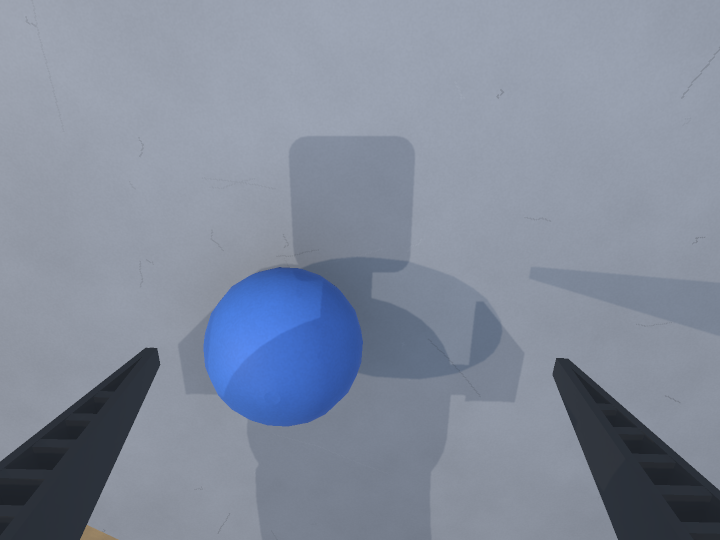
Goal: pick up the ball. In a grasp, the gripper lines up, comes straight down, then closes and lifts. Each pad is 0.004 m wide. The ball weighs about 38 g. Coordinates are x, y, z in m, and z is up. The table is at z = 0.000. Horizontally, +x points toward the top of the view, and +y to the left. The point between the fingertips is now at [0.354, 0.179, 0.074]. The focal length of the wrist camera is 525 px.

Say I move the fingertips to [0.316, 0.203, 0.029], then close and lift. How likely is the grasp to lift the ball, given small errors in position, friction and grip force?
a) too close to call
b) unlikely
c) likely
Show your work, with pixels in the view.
Open fingertips: [153, 366] and [412, 372]
Their height above the table: 0.029 m
Way in: clear.
The fingers overlap it by 0.020 m from their tips.
Width at the pads: 0.047 m
Once gripped, the pads press on it about 15° from head-on.
Weight: about 38 g
Center of mass: [284, 345], 0.006 m horizontally from the middle of where it's gripped
The pads can hold that.
Answer: c

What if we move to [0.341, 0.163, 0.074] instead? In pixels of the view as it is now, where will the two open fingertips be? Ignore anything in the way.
[242, 405] and [617, 415]
